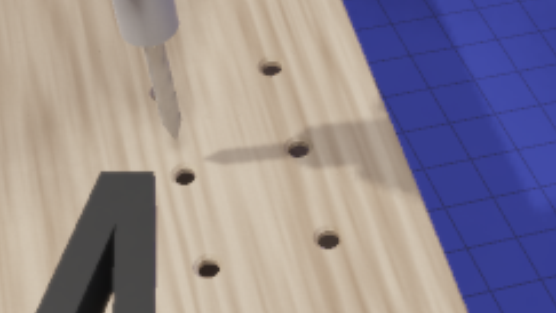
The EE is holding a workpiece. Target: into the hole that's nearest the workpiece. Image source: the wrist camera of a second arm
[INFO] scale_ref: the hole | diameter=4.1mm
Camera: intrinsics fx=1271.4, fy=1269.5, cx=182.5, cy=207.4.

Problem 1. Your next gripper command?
Shift the workpiece 0.32 cm towards the camera. Then push it straight in.
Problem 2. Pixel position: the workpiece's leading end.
(175, 139)
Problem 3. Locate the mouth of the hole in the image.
(184, 173)
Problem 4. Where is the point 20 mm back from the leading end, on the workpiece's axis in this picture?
(159, 67)
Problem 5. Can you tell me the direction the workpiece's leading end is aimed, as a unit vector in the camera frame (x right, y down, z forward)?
[0.15, 0.60, 0.79]
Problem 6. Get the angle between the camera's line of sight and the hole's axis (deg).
40
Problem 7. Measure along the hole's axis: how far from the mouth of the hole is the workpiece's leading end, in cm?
0.66 cm
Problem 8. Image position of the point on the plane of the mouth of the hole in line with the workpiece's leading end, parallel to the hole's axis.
(180, 161)
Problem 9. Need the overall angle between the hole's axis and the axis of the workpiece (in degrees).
0
